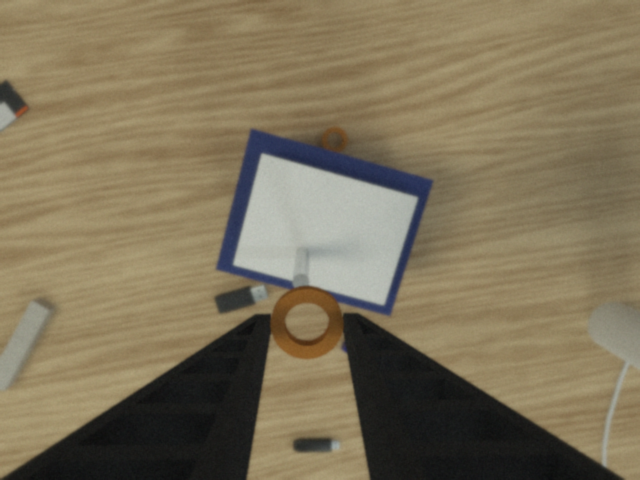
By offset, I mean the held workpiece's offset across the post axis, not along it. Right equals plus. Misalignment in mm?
2.5 mm
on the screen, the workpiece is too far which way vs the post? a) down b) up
b
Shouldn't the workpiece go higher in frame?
No
